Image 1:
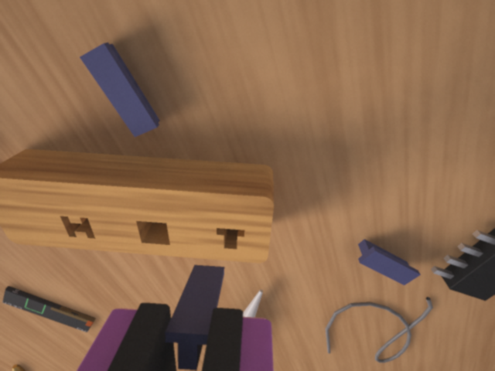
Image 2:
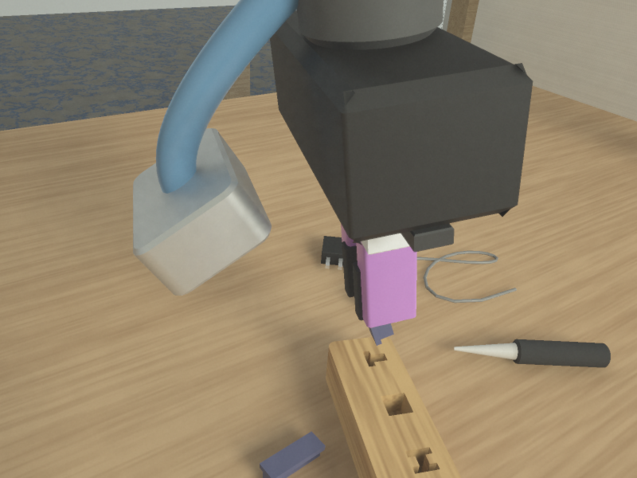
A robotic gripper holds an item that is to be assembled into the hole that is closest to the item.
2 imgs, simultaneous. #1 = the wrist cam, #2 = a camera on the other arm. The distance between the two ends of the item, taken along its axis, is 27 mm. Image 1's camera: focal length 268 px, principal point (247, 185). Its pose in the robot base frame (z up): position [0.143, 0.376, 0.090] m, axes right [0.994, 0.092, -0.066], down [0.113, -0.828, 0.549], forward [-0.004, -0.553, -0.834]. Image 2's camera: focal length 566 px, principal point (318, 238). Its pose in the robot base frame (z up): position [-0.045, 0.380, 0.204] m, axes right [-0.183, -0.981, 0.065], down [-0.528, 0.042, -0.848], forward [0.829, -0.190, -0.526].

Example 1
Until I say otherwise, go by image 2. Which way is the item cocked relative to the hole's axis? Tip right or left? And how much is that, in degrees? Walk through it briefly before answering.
Tip at (382, 335)
10 mm back along its center line: (377, 319)
If it were straight, that would be at (385, 317)
The difference has a component of 7.5 px left
At about 2.34 px/mm, that's 7.5 / 2.34 = 3.2 mm
Its back end leans asin(3.2 / 10) = 19° that way, so its tip points right
Final answer: right, 19°
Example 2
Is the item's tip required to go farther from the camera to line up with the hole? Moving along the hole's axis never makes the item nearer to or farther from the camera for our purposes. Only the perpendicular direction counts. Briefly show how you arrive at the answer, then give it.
Image 2: tip at (382, 335), hole at (375, 357)
Image 1: tip at (209, 279), hole at (230, 239)
Let g be the gap along the axis, d the offset away from image 2's camera, and s the offset to the right in image 2
s ≈ 1.5 mm
In image 2 it looks 10.3 mm out along the axis: 0.73 g + 0.68 d = 10.3
In image 1 it looks -4.4 mm across the axis (right is positive): 0.95 d - 0.32 s = -4.4
Solving: g = 18.0 mm, d = -4.1 mm
Final answer: yes
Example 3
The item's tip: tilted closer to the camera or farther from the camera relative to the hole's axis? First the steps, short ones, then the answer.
Tip at (382, 335)
10 mm back along its center line: (377, 319)
If it were straight, that would be at (385, 317)
The difference has a component of 1.9 px closer to the camera
At about 1.46 px/mm, that's 1.9 / 1.46 = 1.3 mm
Its back end leans asin(1.3 / 10) = 7° that way, so its tip points farther from the camera
Final answer: farther
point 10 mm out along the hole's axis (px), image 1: (226, 260)
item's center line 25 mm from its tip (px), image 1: (189, 345)
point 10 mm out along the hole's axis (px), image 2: (378, 341)
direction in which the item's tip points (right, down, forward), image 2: [0.28, 0.78, 0.56]
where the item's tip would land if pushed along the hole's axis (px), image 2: (378, 364)
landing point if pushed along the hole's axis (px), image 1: (218, 237)
